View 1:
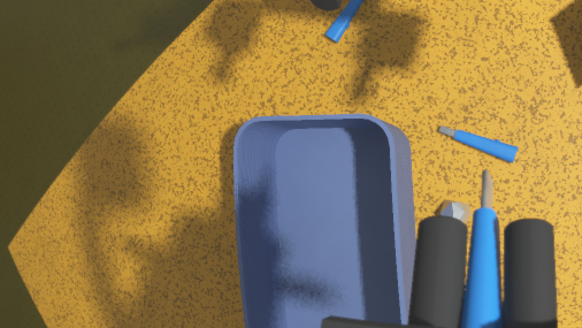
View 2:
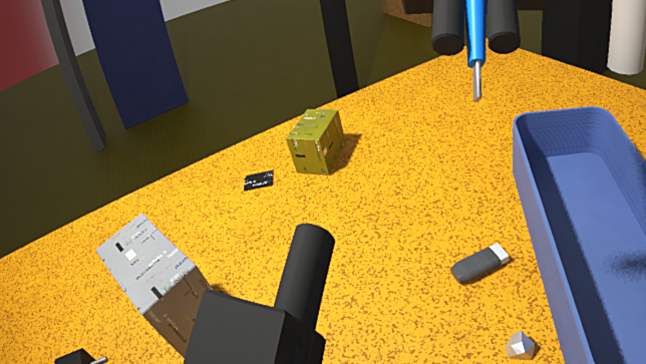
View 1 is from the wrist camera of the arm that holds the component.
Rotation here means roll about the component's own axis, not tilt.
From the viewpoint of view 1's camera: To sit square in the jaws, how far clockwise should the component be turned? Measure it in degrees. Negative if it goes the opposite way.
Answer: 16.0
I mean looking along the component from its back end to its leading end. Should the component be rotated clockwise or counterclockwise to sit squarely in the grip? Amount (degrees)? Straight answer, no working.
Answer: clockwise, 16.0 deg
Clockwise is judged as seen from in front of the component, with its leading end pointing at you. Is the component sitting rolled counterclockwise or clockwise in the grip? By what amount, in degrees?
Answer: clockwise, 16.0 deg
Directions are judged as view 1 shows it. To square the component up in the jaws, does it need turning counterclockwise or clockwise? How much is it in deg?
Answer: clockwise, 16.0 deg
